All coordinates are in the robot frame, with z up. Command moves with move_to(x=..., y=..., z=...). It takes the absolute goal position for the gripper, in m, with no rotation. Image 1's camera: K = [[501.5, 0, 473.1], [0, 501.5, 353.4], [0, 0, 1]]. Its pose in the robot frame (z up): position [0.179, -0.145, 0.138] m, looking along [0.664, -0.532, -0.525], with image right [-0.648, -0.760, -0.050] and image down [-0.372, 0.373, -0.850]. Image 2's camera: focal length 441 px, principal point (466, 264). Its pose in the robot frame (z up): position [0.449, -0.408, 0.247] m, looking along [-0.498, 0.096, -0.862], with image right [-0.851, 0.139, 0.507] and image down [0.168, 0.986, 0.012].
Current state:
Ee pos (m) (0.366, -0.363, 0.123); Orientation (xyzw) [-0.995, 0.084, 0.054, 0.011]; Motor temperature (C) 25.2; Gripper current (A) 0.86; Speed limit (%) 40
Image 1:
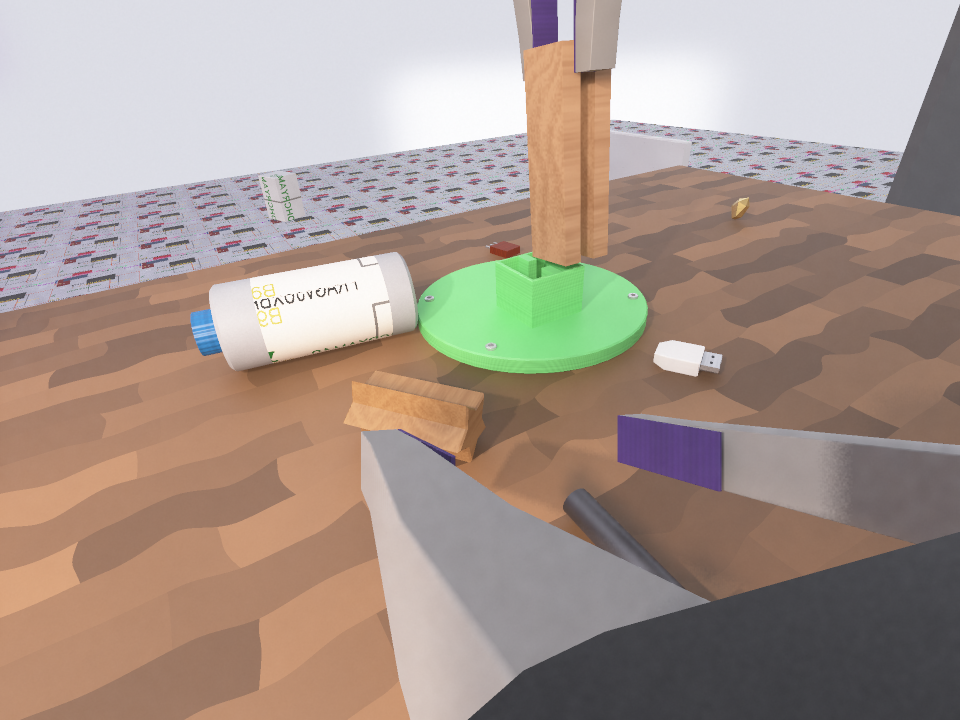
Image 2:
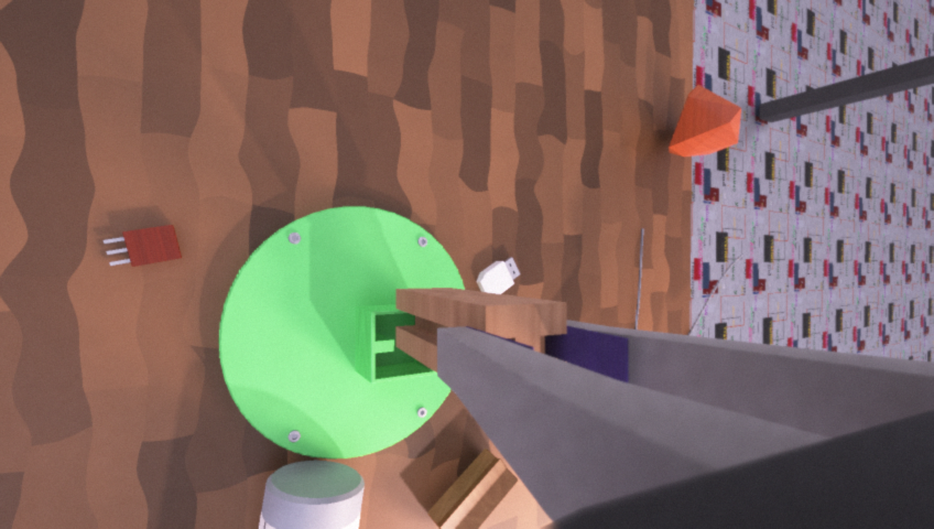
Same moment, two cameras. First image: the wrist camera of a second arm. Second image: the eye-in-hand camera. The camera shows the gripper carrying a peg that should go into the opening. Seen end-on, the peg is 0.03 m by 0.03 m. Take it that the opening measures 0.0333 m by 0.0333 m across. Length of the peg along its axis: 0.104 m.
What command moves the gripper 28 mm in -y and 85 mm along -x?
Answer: move_to(x=0.281, y=-0.391, z=0.123)
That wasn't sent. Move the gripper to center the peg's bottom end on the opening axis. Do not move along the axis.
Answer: move_to(x=0.377, y=-0.350, z=0.123)
